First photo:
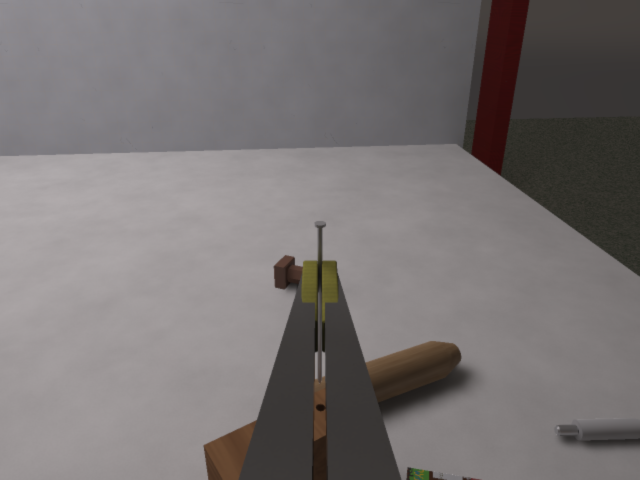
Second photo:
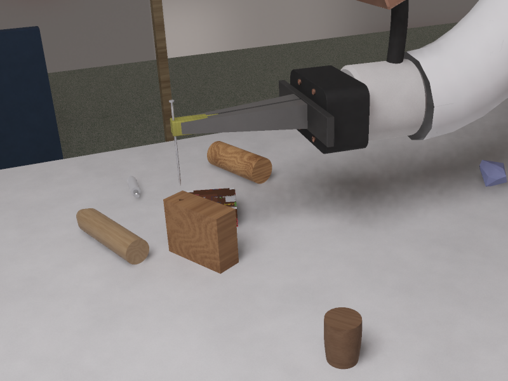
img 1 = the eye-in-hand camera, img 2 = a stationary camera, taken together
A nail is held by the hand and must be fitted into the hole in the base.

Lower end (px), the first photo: (319,384)
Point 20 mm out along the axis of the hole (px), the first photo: (320,370)
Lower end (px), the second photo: (180,185)
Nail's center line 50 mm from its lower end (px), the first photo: (319,279)
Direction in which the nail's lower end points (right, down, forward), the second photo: [0.04, 0.91, 0.41]
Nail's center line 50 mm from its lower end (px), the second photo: (174,128)
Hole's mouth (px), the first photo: (320,407)
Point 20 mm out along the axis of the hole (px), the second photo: (179,177)
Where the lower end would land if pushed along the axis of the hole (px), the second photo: (181,199)
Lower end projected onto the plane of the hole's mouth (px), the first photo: (319,407)
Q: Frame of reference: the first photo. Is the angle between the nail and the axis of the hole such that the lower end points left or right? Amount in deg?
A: 0 degrees
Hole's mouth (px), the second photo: (181,199)
